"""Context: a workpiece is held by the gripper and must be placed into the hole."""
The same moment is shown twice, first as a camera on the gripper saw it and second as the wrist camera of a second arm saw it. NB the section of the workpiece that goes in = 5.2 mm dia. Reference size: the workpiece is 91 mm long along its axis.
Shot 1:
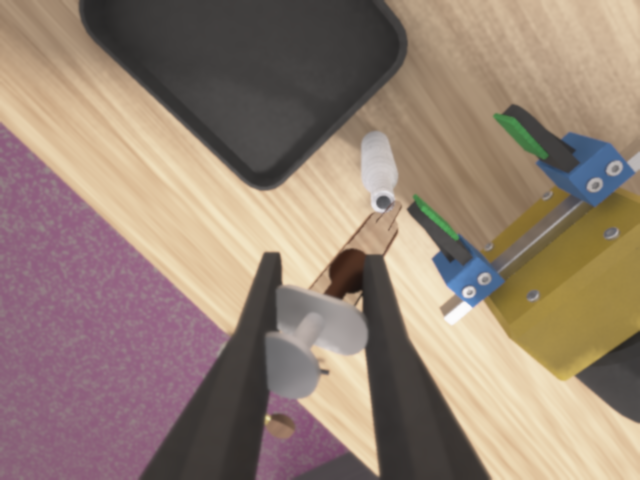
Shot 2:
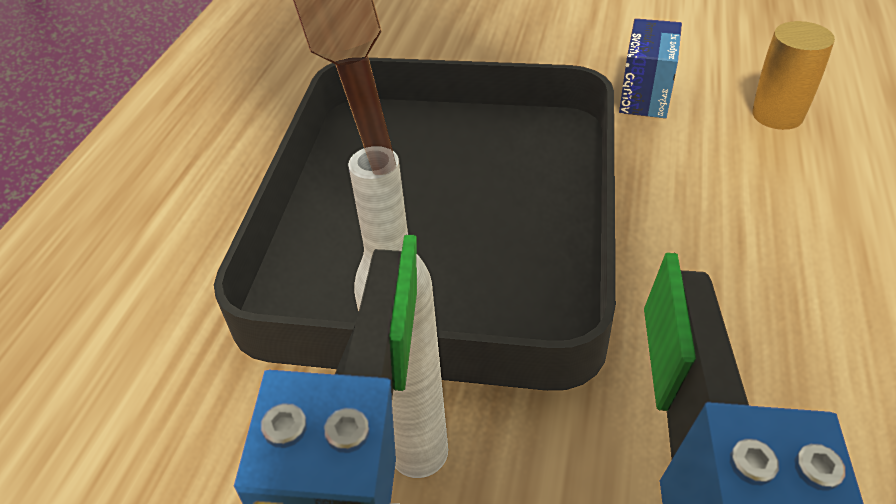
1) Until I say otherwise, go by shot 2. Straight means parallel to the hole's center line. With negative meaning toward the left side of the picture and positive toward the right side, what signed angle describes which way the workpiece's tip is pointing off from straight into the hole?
+8°
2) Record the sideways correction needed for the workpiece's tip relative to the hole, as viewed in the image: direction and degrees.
Left, 8°
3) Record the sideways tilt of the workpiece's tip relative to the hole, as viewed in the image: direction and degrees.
Right, 8°
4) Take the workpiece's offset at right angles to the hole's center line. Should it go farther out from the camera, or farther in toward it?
Farther out from the camera, 4.5 mm.
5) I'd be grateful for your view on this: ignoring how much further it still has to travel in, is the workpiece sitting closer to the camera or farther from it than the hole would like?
closer
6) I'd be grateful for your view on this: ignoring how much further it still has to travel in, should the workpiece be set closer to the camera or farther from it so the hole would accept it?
farther
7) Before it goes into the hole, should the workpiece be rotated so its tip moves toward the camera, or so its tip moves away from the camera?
It should be rotated so its tip moves away from the camera.
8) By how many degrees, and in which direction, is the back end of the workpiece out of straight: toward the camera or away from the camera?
15°, away from the camera
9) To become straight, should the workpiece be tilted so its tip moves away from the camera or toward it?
It should be tilted so its tip moves away from the camera.
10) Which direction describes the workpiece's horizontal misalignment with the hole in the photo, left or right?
Right
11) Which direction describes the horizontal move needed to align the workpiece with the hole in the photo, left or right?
Left
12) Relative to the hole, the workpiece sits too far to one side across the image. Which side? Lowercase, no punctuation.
right
